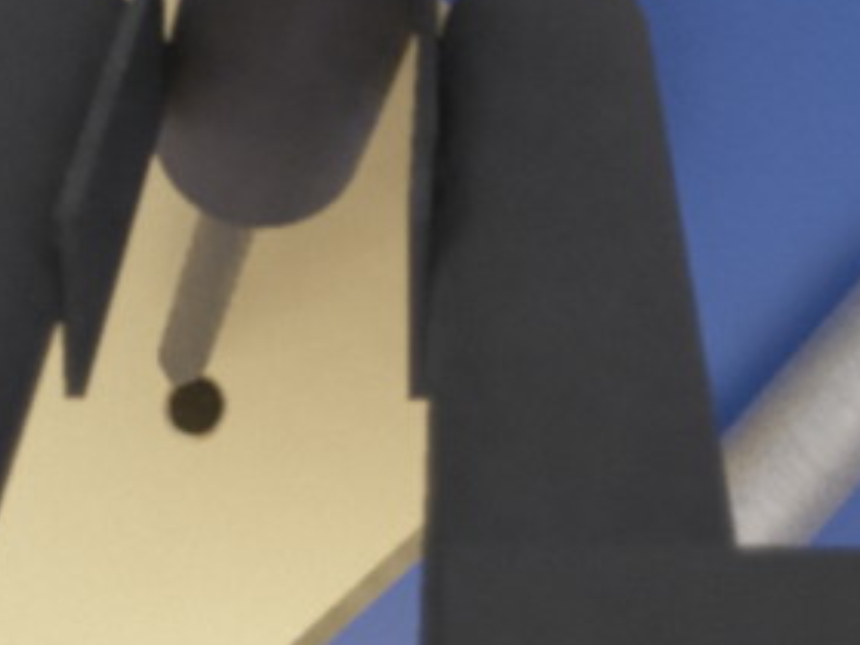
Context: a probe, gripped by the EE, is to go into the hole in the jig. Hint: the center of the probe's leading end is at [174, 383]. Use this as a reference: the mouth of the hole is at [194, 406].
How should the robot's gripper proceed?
Swing the probe's tail end 12.6° to the left and 27.3° toward the bottom of the picture, pivoting on its tip. Shift the probe 1 mm to the right and 2 mm toward the bottom of the picture. Then slide it straight in.

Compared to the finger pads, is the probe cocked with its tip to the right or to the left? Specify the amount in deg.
12.4° left

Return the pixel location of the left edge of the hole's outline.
[166, 406]

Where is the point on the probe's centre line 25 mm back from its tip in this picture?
[220, 243]

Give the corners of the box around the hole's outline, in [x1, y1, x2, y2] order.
[166, 377, 222, 437]

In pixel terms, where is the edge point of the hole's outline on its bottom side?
[194, 437]

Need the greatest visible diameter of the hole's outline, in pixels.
60

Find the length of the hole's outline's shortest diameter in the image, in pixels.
56

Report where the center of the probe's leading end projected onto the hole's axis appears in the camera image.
[191, 411]

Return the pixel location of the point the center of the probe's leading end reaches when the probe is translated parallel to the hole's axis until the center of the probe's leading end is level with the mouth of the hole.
[178, 379]

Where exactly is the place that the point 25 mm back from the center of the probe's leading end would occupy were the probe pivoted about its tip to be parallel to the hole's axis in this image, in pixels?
[118, 447]
